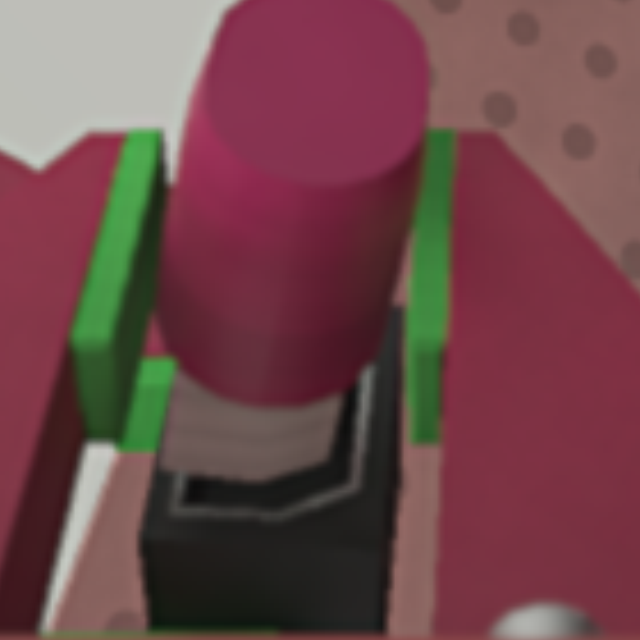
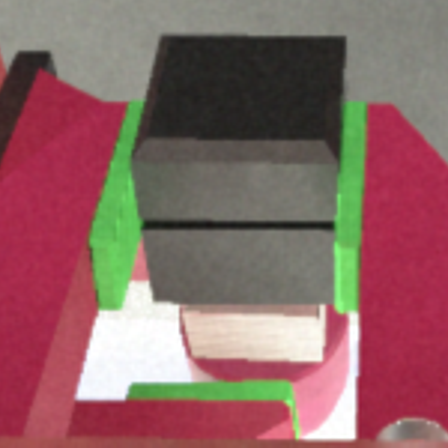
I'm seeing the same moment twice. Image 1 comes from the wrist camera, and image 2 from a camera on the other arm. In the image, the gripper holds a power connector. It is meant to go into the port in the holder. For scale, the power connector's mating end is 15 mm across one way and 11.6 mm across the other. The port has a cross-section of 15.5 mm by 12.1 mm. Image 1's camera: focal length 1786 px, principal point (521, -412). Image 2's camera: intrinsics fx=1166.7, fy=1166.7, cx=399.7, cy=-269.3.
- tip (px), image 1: (254, 385)
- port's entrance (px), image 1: (278, 413)
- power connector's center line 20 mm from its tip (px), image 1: (292, 202)
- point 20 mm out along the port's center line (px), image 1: (270, 228)
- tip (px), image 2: (256, 264)
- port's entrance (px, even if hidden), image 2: (256, 234)
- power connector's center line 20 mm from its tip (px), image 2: (268, 340)
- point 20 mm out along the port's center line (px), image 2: (265, 339)
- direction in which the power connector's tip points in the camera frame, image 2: [0.01, -0.76, -0.64]
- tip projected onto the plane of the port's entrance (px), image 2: (255, 247)
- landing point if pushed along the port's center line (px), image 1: (256, 411)
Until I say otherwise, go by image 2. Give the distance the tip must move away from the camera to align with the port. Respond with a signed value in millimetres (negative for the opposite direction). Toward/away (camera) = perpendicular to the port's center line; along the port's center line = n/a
+1.7
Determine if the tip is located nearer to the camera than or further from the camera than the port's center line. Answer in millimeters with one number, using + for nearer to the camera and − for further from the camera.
+1.7
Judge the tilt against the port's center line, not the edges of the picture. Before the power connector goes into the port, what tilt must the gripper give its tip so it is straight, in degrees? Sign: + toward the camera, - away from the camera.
-9°
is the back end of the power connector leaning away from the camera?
yes
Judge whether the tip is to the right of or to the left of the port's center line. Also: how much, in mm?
0.2 mm left
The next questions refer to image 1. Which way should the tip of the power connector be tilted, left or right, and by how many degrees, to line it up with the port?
Right, 9 degrees
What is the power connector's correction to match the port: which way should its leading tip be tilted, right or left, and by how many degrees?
Right, 9 degrees
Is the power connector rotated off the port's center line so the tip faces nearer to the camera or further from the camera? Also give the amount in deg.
2 deg further
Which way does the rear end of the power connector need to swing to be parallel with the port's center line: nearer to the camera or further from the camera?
further
